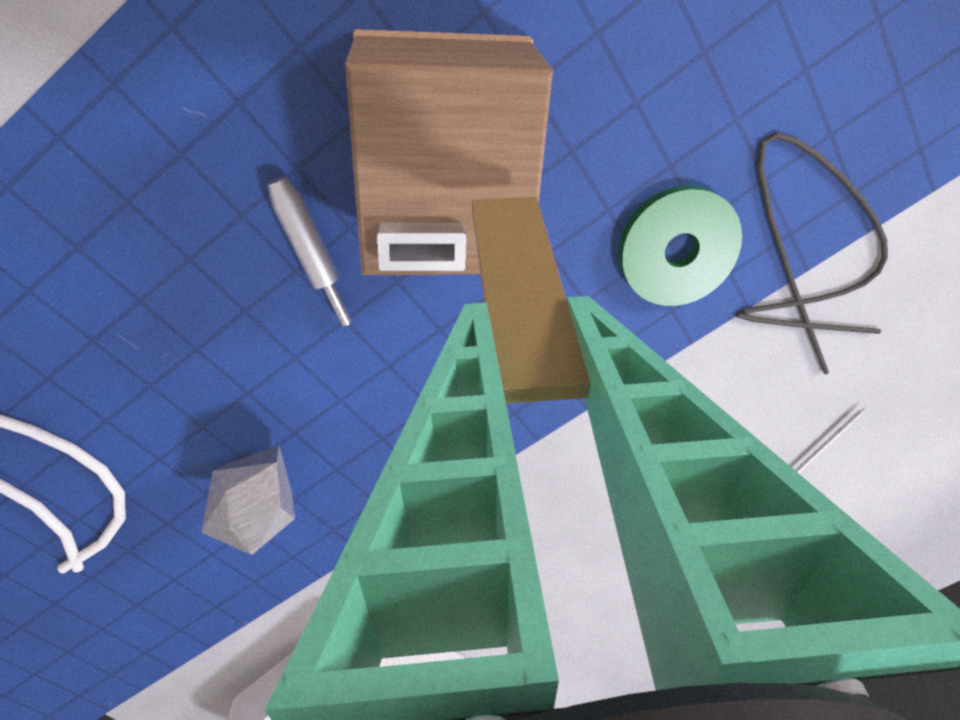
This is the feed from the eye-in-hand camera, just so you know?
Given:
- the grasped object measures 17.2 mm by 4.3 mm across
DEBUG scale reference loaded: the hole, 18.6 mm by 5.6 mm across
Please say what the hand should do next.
Swing the grasped object's rear end 7° toward the viewer, pivoting on its leading end. Roll it 4° clockwise, as seen from its rear end. Move the grasped object 24.3 mm to the left and 11.7 mm away from the viewer. Then slide it straight in.

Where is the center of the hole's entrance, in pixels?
[422, 252]

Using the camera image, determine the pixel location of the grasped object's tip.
[504, 205]

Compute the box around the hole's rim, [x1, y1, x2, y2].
[388, 243, 455, 261]

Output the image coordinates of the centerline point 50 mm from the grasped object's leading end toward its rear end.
[530, 327]

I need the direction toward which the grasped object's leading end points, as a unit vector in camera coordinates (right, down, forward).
[-0.09, -0.70, 0.71]

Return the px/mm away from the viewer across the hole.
3.2

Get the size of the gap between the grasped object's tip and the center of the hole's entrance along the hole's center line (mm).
2.9 mm

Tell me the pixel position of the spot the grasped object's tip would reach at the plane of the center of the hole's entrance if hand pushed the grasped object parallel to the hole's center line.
[502, 200]

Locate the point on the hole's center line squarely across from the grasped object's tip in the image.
[422, 257]

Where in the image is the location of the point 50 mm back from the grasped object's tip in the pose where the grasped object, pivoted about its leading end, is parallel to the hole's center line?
[533, 304]
